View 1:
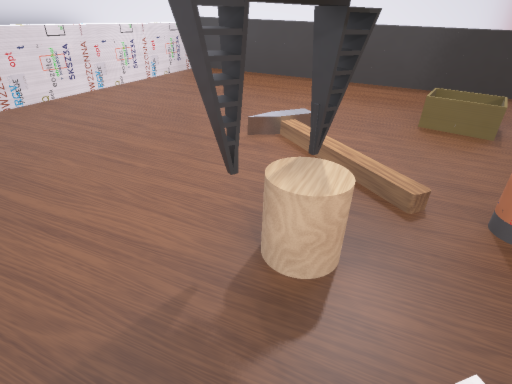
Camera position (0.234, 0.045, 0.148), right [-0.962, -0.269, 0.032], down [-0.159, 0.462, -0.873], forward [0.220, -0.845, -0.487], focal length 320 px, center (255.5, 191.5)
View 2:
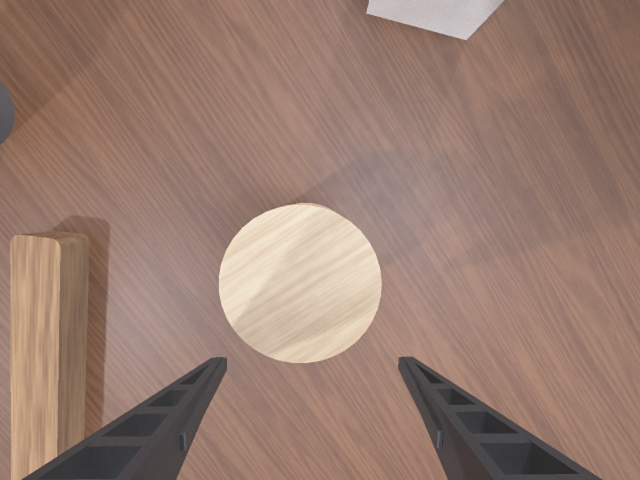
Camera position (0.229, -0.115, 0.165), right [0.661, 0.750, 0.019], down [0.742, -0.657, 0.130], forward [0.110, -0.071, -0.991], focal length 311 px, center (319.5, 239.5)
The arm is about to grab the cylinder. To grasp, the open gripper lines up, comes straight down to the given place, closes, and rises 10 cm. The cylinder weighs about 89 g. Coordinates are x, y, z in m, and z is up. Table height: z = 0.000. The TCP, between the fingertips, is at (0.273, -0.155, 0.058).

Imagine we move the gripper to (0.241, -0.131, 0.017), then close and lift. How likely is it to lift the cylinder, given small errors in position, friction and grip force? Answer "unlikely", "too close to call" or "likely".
likely

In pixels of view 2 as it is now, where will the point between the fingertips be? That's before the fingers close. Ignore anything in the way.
(307, 240)

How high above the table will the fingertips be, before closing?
0.017 m

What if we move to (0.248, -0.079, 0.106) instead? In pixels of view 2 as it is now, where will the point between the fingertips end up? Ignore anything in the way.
(531, 147)

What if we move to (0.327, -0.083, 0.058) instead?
(559, 343)

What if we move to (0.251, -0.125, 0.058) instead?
(336, 267)

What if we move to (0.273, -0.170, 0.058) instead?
(281, 389)

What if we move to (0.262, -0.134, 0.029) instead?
(332, 283)

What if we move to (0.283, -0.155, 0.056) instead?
(329, 378)
